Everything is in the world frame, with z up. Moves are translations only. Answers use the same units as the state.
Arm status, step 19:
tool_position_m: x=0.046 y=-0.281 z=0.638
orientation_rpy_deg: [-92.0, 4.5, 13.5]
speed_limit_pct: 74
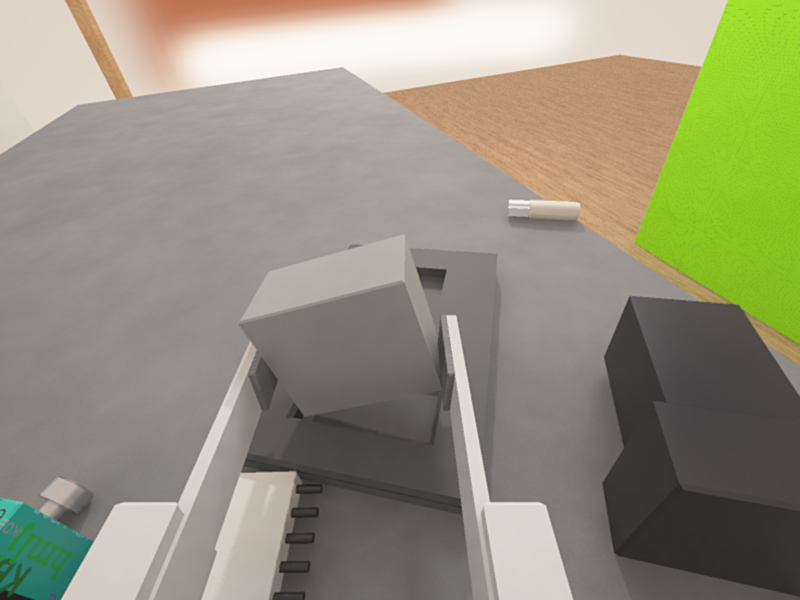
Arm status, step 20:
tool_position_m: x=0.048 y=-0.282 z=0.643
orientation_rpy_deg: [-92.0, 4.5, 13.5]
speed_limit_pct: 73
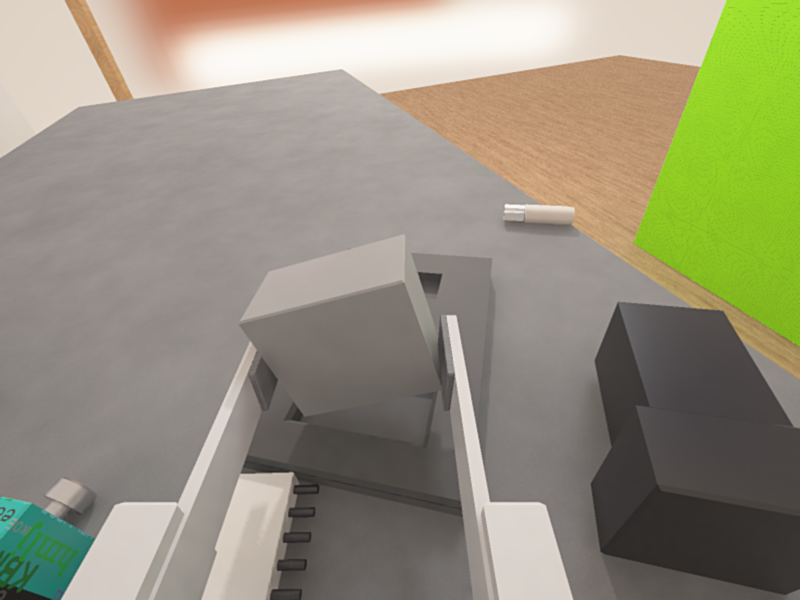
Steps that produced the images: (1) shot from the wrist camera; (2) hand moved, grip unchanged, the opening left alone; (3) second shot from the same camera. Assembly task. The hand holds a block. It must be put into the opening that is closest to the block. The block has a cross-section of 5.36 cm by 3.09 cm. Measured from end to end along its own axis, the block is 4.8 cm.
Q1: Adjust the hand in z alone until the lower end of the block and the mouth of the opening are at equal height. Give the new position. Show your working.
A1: Now at x=0.048 y=-0.282 z=0.643
Move by x=0.000 y=0.000 z=-0.016
x: 0.048 + 0.000 = 0.048
y: -0.282 + 0.000 = -0.282
z: 0.643 - 0.016 = 0.627
Answer: x=0.048 y=-0.282 z=0.627
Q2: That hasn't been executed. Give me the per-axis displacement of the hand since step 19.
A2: x=0.002 y=-0.001 z=0.005
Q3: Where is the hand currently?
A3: x=0.048 y=-0.282 z=0.643
